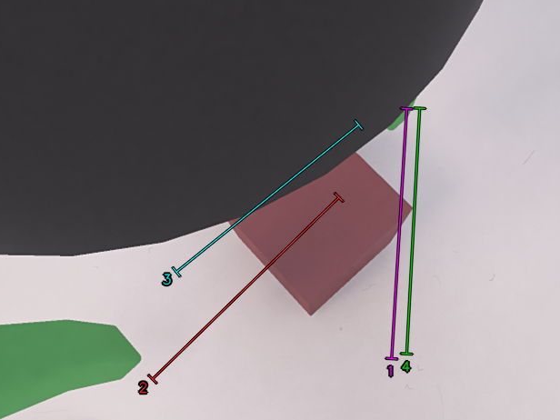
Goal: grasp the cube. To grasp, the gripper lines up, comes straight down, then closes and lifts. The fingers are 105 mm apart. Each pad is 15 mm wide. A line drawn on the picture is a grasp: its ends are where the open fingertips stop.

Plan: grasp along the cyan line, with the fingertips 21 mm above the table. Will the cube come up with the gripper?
Yes
